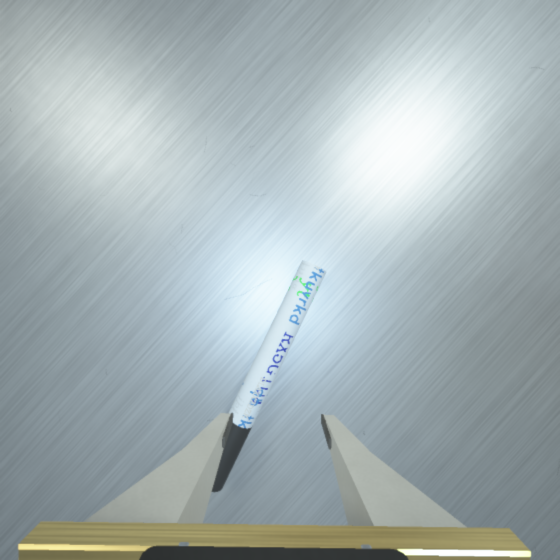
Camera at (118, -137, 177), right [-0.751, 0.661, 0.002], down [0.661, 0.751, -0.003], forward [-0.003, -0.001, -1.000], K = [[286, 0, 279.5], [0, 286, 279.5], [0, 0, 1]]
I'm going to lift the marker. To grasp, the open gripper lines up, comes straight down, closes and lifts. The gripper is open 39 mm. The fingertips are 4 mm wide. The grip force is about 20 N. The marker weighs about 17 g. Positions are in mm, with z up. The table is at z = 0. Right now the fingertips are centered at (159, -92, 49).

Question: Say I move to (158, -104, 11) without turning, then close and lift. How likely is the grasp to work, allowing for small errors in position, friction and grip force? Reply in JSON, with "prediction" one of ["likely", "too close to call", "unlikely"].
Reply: {"prediction": "too close to call"}
